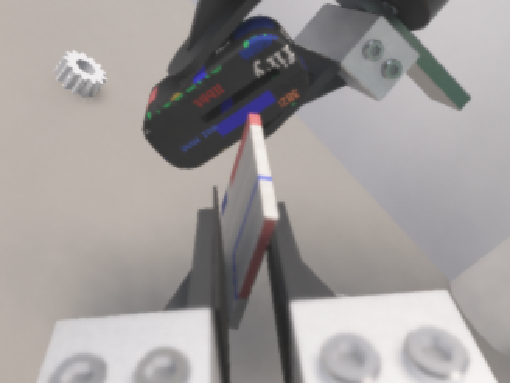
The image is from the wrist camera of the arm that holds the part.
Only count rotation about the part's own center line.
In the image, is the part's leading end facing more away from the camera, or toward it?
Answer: away
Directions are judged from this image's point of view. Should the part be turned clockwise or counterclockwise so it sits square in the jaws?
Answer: counterclockwise
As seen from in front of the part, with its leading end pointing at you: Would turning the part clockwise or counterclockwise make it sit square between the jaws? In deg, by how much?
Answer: clockwise, 19°
